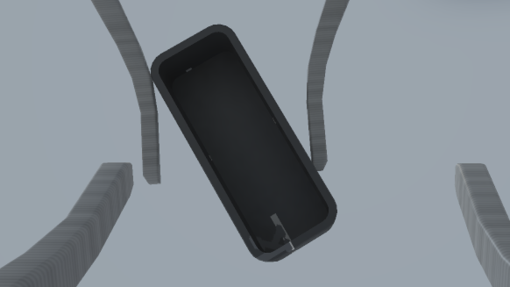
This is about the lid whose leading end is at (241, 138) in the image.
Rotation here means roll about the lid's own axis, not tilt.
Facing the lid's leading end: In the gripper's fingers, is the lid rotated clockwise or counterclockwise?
counterclockwise
